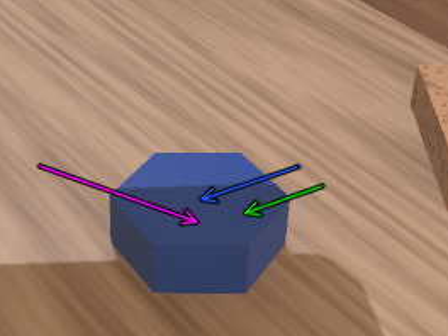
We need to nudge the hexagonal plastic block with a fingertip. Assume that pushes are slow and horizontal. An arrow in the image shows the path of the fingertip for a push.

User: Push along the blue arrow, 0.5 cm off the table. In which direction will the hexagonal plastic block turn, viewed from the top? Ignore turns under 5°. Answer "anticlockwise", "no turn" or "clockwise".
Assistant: anticlockwise
